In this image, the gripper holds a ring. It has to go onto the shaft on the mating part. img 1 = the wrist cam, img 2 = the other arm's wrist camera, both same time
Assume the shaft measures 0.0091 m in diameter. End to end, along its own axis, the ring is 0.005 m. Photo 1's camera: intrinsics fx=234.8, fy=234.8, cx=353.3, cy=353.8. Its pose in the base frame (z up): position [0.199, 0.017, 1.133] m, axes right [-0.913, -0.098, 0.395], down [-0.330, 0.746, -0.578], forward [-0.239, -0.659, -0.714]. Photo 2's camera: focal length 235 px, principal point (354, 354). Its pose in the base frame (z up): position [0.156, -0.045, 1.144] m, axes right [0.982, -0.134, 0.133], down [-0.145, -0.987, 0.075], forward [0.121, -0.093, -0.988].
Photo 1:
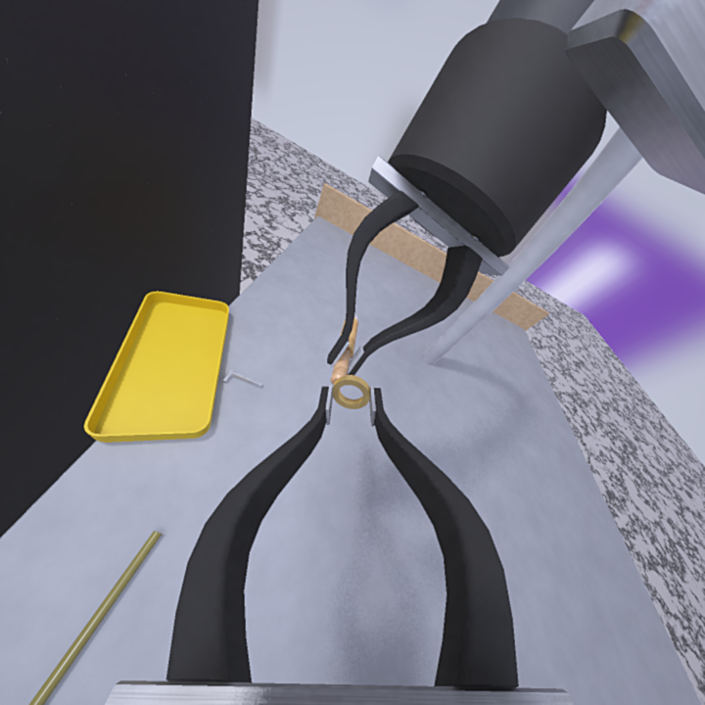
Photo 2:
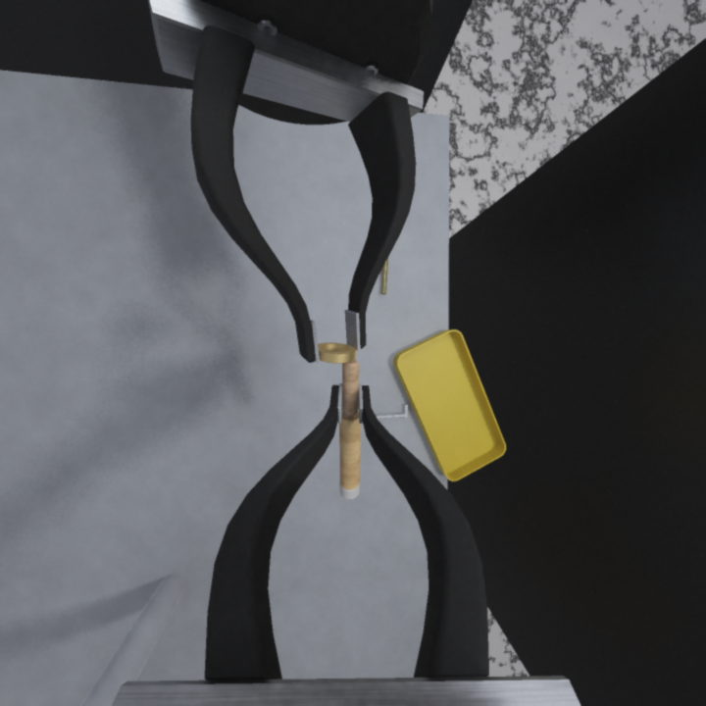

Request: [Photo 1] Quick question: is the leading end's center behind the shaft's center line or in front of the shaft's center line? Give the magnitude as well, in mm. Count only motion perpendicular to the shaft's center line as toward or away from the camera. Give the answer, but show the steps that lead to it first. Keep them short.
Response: Photo 1: leading end at (352, 389), shaft at (337, 382)
Photo 2: leading end at (334, 356), shaft at (350, 361)
Let g be the gap along the axis, d the offset away from photo 1's camera, and s the offset to the right in photo 1
s ≈ 8.8 mm
In photo 1 it looks 2.4 mm out along the axis: 0.63 g + 0.77 d - 0.04 s = 2.4
In photo 2 it looks 2.2 mm out along the axis: 0.93 g + 0.34 d - 0.15 s = 2.2
Solving: g = 3.5 mm, d = 0.7 mm
=> 0.7 mm behind

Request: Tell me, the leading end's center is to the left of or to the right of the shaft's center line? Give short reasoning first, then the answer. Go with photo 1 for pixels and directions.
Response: Leading end at (352, 389), shaft at (337, 382)
Gap along the axis ≈ 3.6 mm
Pushed straight on, it lands at (352, 385)
Its miss has a component of 15.1 px to the right
Scale that way ≈ 1.71 px/mm
Offset = 15.1 / 1.71 = 8.8 mm
=> right

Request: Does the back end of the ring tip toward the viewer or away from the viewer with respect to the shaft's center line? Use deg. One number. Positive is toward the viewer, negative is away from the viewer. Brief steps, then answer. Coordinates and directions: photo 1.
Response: If it were straight, the ring would be seen about 40° from end-on
It's seen about 42° from end-on
Its back end leans 42 - 40 = 2° away from the viewer, so its leading end points toward the viewer
=> -2
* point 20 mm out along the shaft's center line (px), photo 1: (332, 406)
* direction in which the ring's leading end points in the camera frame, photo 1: [0.18, -0.52, 0.83]
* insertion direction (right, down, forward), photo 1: [0.08, -0.52, 0.85]
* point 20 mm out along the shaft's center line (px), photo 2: (351, 323)
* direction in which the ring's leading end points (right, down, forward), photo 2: [-0.09, 0.95, 0.29]
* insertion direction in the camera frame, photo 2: [-0.01, 0.94, 0.35]
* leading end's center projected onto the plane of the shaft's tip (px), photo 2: (334, 363)
